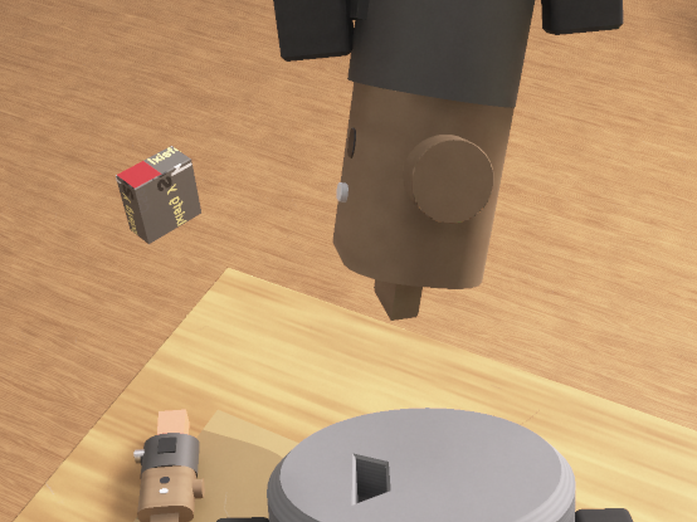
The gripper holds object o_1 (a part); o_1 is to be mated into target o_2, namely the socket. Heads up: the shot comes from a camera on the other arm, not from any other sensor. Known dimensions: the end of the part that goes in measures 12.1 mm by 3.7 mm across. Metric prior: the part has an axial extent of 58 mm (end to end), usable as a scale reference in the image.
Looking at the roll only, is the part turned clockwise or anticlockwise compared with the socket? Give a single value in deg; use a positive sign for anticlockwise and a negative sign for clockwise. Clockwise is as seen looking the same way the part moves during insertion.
9
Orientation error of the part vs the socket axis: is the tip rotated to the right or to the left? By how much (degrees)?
Left, 11°
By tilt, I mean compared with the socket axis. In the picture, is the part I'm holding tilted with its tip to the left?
Yes
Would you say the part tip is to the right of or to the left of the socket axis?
Right
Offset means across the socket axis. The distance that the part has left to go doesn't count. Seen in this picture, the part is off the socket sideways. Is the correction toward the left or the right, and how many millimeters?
Toward the left, 4 mm
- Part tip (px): (396, 306)
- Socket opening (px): (370, 476)
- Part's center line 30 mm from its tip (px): (436, 53)
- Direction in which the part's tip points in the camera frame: [-0.15, 0.95, 0.27]
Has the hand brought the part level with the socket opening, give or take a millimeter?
No
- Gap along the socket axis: 23 mm
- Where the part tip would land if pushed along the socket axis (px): (402, 475)
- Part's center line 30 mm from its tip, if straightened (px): (386, 50)
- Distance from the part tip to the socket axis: 4 mm
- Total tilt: 11°
